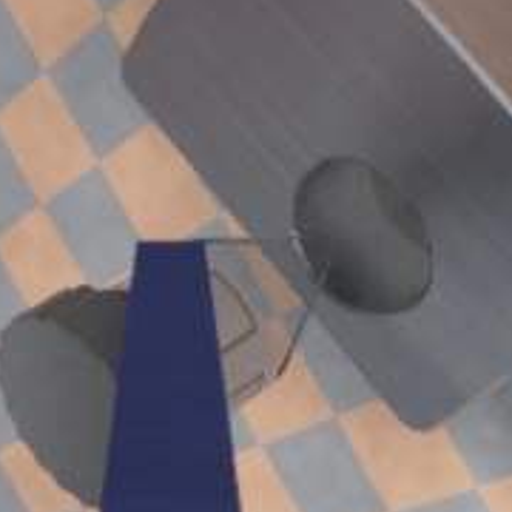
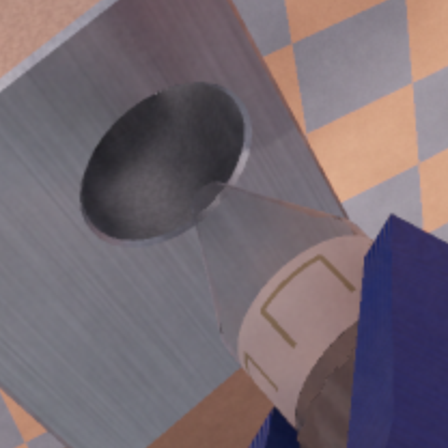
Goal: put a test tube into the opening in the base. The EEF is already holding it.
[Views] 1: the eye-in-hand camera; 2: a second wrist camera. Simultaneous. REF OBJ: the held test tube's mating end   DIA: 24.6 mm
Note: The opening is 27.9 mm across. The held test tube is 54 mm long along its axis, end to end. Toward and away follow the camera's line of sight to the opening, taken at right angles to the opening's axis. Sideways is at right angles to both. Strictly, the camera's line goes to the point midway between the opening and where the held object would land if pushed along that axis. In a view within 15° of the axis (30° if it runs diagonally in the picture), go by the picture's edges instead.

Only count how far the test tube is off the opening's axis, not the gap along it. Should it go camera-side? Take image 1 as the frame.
Yes.

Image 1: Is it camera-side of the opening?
No.

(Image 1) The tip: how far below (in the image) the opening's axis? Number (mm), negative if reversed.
-2.0

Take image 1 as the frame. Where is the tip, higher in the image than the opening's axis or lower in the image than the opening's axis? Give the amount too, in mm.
2.0 mm higher
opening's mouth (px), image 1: (357, 240)
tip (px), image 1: (316, 253)
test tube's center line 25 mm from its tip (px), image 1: (214, 322)
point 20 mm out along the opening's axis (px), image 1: (281, 292)
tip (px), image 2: (209, 199)
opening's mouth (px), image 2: (168, 167)
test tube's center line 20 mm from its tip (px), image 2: (286, 280)
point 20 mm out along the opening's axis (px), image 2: (242, 245)
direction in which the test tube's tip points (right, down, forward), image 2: [-0.60, -0.55, 0.58]
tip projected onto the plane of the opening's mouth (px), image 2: (181, 169)
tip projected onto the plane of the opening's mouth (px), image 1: (345, 234)

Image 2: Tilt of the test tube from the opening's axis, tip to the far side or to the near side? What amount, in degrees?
0°

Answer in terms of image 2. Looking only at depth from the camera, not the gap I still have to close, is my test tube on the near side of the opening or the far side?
It's on the far side.
